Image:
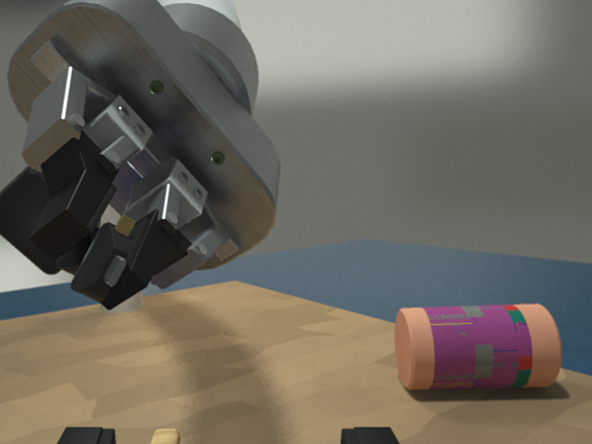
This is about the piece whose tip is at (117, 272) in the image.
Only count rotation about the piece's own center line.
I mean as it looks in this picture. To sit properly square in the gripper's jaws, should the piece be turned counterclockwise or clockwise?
Clockwise
